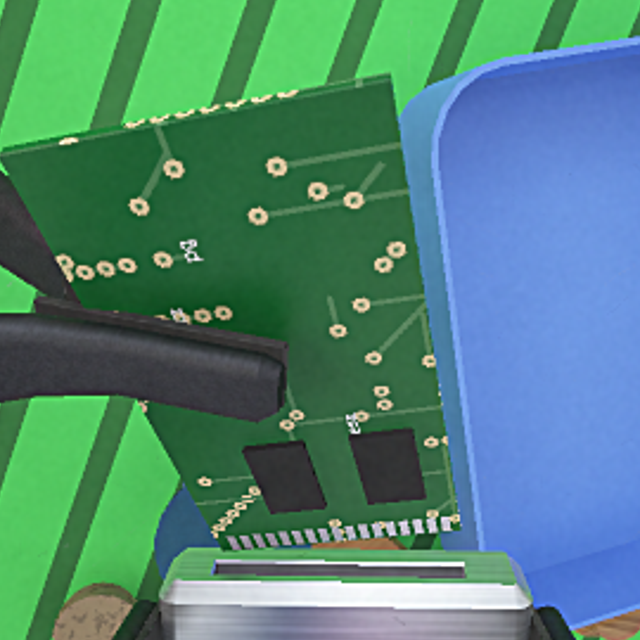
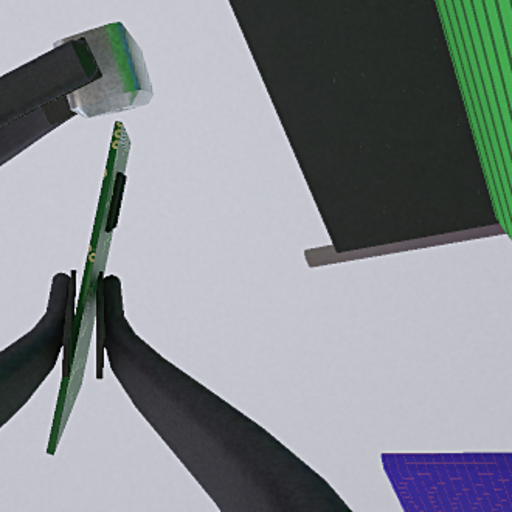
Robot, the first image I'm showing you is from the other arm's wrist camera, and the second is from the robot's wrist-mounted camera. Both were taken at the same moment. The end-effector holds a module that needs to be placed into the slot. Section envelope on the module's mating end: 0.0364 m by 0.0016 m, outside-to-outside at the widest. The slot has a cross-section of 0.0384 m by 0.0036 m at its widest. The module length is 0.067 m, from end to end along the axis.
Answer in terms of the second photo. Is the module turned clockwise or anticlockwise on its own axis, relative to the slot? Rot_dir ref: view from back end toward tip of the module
Clockwise
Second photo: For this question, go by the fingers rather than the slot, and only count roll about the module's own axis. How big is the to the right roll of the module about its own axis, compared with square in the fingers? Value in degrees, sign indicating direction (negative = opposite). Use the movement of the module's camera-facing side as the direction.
-8
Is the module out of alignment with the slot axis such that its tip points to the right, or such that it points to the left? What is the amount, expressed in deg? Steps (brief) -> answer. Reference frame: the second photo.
Tip at (124, 132)
50 mm back along its center line: (82, 338)
If it were straight, that would be at (179, 327)
The difference has a component of 94.3 px to the left
At about 4.13 px/mm, that's 94.3 / 4.13 = 22.8 mm
Its back end leans asin(22.8 / 50) = 27° that way, so its tip points to the right
=> Right, 27°
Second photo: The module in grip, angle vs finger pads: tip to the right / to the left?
Right
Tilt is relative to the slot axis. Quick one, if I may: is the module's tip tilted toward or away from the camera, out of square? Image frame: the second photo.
Away
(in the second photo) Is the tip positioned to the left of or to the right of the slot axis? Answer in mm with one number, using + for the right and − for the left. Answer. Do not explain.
-0.1
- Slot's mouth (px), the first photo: (339, 568)
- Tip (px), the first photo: (339, 537)
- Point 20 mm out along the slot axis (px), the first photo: (340, 448)
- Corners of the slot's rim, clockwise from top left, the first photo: (216, 560), (463, 564), (466, 577), (212, 573)
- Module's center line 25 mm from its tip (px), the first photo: (299, 429)
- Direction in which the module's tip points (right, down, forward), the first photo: [0.21, 0.69, 0.69]
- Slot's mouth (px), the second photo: (118, 111)
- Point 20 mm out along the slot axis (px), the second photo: (140, 189)
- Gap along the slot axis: 5.5 mm
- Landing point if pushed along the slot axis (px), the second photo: (118, 111)
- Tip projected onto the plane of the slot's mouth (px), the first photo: (339, 569)
